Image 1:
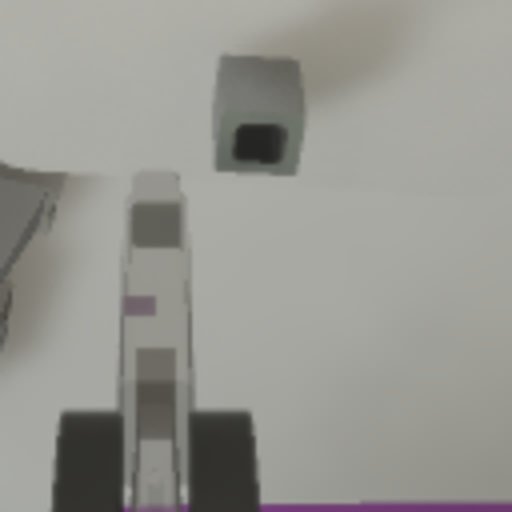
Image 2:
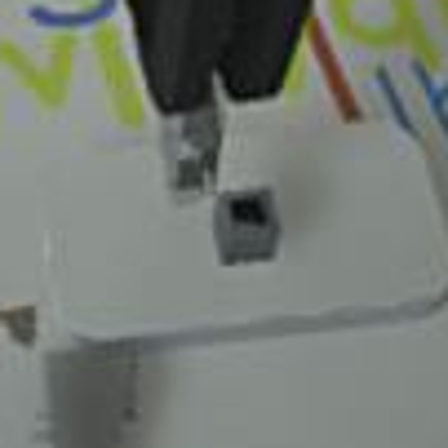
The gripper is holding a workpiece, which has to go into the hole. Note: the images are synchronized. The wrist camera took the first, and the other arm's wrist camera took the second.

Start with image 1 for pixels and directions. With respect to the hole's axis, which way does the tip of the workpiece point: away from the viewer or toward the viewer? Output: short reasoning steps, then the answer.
Tip at x=156, y=185
30 mm back along its center line: x=156, y=467
If it were straight, that would be at x=154, y=482
The difference has a component of 14.1 px toward the viewer
At about 7.69 px/mm, that's 14.1 / 7.69 = 1.8 mm
Its rear end leans asin(1.8 / 30) = 3° that way, so its tip points away from the viewer
Final answer: away
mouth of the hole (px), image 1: x=259, y=143
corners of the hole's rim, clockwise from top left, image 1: x=236, y=122, x=289, y=125, x=283, y=164, x=230, y=161
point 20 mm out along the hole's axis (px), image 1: x=273, y=312
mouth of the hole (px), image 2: x=248, y=212
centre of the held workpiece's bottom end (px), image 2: x=183, y=194
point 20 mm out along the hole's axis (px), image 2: x=264, y=135
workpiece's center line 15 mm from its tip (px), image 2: x=190, y=130
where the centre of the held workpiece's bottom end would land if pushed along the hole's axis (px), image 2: x=179, y=218
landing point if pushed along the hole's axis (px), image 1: x=156, y=135

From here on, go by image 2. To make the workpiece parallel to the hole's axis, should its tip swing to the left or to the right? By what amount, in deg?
left, 1 degree
